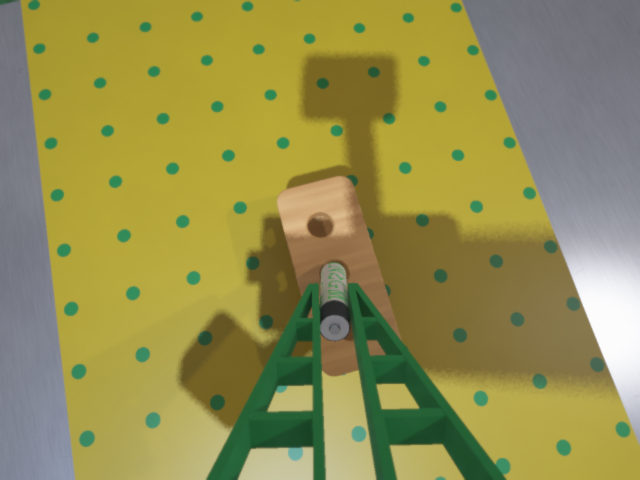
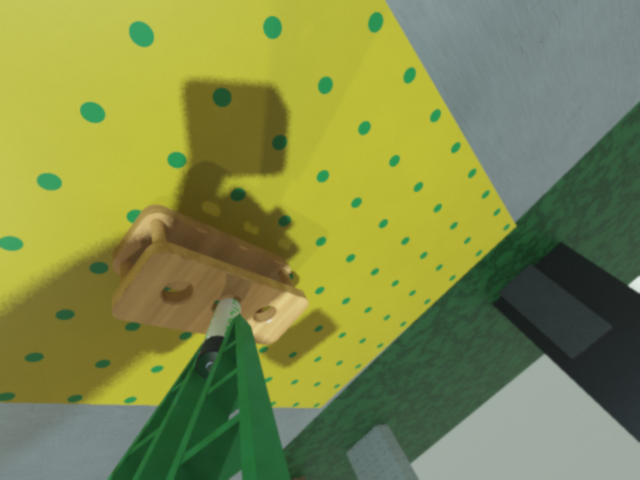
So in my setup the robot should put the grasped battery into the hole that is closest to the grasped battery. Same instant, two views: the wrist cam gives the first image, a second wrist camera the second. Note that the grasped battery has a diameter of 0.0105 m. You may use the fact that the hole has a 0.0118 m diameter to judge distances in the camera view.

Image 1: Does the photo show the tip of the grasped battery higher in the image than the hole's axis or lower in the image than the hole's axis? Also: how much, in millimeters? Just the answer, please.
0 mm
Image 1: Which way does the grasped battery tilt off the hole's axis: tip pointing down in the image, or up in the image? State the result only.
up
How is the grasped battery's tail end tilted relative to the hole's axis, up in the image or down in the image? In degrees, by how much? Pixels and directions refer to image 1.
32° down
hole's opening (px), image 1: (334, 273)
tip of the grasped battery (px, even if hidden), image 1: (333, 273)
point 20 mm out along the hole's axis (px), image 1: (337, 266)
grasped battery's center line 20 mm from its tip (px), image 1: (333, 294)
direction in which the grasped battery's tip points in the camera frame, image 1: [0.02, -0.32, 0.95]
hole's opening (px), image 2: (226, 305)
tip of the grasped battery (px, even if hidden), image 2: (228, 308)
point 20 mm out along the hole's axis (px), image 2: (237, 341)
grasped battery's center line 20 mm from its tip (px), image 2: (222, 329)
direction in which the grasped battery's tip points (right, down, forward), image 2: [-0.15, -0.20, 0.97]
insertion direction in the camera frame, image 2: [-0.42, -0.59, 0.69]
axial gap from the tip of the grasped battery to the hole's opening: 3 mm
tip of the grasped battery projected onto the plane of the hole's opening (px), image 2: (227, 304)
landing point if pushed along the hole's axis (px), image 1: (333, 274)
